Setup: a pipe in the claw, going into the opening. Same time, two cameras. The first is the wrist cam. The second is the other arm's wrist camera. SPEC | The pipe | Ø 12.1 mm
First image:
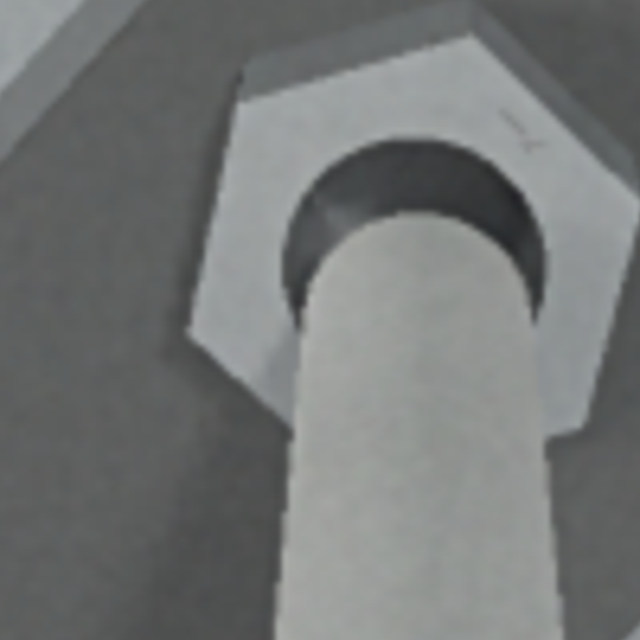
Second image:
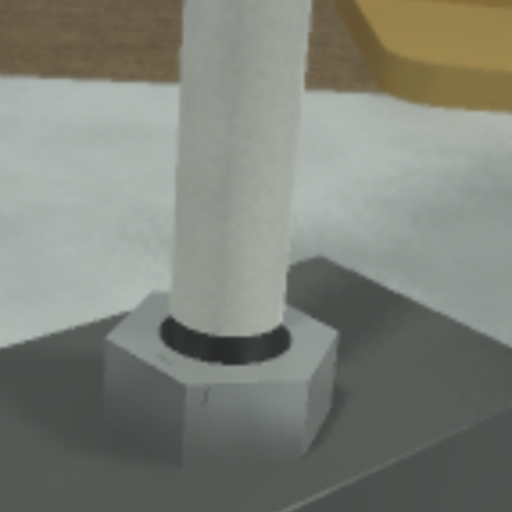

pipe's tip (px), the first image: [417, 327]
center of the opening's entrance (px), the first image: [414, 269]
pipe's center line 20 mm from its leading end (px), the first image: [418, 451]
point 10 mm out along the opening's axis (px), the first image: [414, 326]
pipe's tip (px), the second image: [226, 311]
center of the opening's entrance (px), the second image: [225, 334]
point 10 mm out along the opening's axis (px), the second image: [231, 247]
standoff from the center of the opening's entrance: 1.4 mm
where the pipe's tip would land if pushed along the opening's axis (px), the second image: [226, 323]
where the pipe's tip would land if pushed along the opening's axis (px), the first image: [417, 319]
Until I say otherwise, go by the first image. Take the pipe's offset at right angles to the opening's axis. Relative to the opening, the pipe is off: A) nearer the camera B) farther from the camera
B
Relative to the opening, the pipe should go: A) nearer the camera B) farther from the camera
A
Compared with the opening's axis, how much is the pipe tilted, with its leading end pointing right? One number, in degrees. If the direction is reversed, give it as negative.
0.0
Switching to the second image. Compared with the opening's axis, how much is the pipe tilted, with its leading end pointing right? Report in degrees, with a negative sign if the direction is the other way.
0.0
